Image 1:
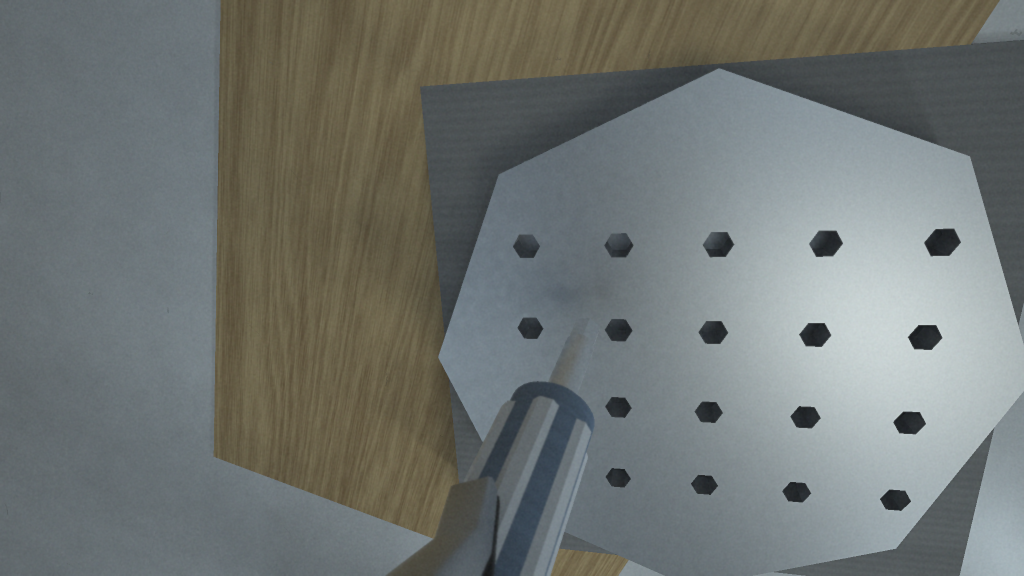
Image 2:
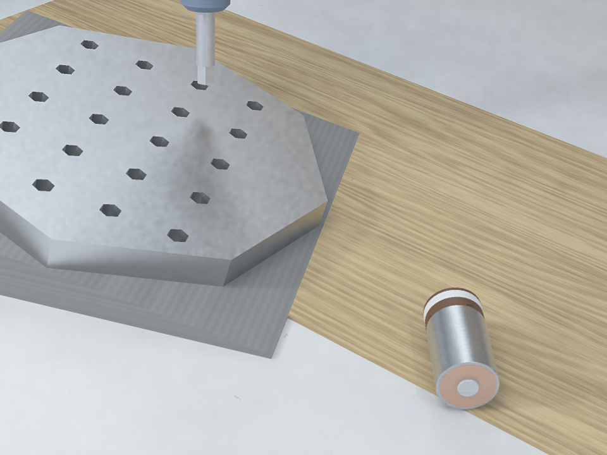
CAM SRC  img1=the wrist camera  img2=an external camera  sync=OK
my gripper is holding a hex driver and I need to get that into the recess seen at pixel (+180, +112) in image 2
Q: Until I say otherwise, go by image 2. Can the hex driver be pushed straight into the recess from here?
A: No. Tilt the hex driver's back end 14 degrees to the right and 14 degrees nearer to the camera, pivoting on its tip. Roll it 14 degrees clockwise, as seen from its back end. Move the hex driver 9.1 mm to the left and 8.7 mm nearer to the camera. Then guide it straight in.

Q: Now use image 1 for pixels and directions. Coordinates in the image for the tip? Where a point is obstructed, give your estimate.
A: [587, 327]

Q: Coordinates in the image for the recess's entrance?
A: [618, 330]

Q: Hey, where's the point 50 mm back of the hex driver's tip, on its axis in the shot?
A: [543, 434]

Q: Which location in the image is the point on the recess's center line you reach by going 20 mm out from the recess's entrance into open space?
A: [617, 352]

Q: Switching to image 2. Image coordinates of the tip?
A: [205, 83]

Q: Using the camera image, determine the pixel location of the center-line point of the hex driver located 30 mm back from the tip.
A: [205, 26]

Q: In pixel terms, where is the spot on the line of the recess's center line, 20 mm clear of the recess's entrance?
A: [188, 79]

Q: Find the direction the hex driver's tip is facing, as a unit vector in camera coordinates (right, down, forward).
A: [-0.03, 0.92, 0.38]

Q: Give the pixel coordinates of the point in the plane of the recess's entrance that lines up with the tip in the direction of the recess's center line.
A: [199, 108]

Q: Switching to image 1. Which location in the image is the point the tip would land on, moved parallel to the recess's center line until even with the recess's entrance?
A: [590, 311]

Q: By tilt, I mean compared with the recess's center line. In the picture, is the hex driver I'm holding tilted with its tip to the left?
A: No

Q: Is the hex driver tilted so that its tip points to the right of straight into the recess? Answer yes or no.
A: yes

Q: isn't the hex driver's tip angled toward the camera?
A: yes

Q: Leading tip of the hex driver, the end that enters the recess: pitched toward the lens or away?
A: Toward the lens
